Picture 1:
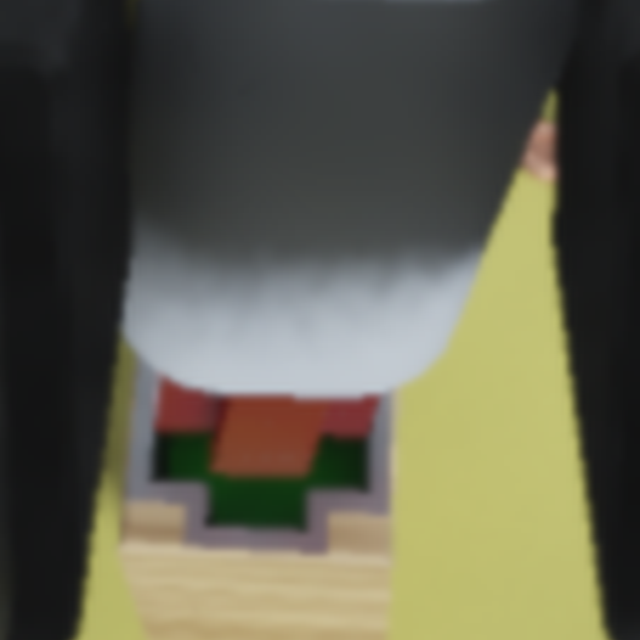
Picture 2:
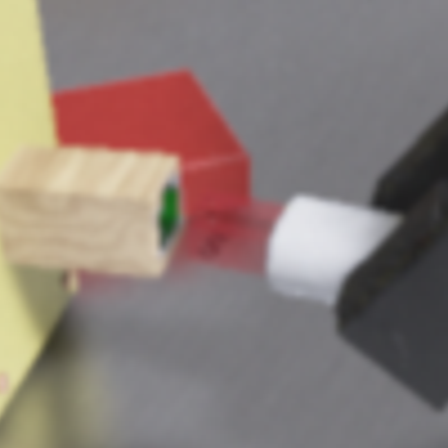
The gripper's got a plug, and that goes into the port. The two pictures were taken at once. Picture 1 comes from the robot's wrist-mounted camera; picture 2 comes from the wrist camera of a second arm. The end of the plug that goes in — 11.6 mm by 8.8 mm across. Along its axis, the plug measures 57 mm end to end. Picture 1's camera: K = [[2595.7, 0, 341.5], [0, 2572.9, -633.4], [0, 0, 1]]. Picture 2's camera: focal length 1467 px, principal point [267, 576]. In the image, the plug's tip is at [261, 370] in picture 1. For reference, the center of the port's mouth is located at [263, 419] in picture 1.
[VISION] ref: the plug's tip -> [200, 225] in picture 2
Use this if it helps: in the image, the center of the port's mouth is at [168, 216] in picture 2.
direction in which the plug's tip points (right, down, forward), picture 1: [-0.11, 0.63, 0.77]
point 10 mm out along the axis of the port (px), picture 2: [225, 221]
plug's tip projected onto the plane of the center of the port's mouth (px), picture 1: [263, 397]
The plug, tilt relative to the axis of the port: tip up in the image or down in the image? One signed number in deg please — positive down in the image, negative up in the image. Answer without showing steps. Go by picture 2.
-6
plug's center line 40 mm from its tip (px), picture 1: [338, 67]
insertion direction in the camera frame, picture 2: [-0.97, -0.13, 0.20]
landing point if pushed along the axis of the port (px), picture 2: [169, 222]
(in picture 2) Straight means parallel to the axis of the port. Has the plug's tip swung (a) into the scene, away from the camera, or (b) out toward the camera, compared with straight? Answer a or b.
a
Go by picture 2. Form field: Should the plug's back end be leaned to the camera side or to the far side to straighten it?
The back end should be leaned 3° to the far side.
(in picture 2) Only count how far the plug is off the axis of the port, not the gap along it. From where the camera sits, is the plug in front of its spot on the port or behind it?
behind
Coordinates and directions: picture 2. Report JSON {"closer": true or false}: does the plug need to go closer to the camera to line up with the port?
{"closer": true}
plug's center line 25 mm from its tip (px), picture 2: [340, 254]
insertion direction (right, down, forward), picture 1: [0.00, 0.59, 0.81]
